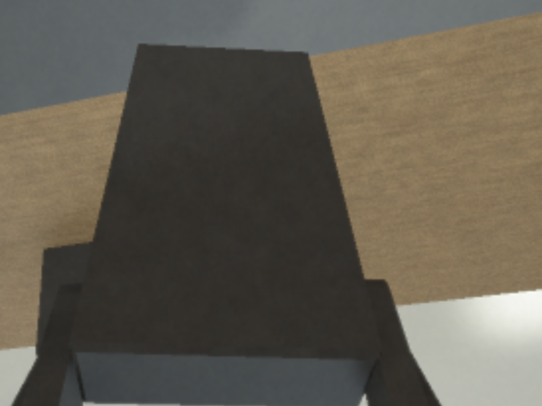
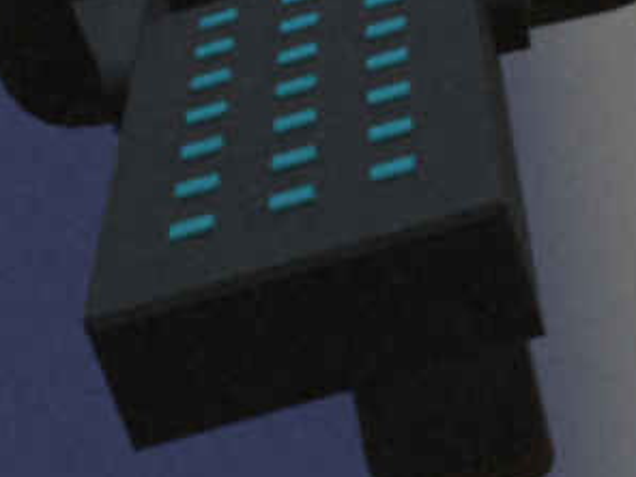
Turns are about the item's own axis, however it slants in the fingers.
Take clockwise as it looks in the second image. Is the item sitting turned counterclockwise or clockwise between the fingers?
Counterclockwise

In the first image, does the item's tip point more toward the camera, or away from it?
Away

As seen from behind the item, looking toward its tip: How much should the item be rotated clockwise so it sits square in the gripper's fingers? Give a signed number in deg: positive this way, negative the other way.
-4
